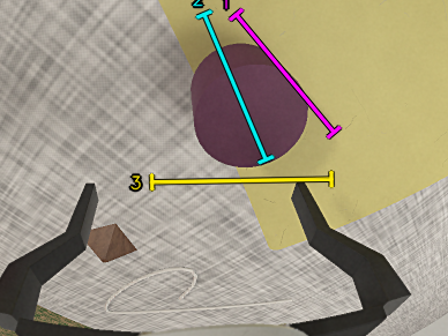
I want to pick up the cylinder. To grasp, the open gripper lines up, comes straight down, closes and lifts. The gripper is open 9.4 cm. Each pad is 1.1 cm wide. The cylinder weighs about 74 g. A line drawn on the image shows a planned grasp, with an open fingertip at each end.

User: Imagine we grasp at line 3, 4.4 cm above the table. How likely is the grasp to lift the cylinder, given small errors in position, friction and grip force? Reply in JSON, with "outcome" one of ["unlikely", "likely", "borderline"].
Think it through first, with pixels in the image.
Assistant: Open fingertips: (151, 182) and (331, 179)
Way in: clear.
Between the pads: nothing. They close 0.9 cm short of it.
Answer: {"outcome": "unlikely"}
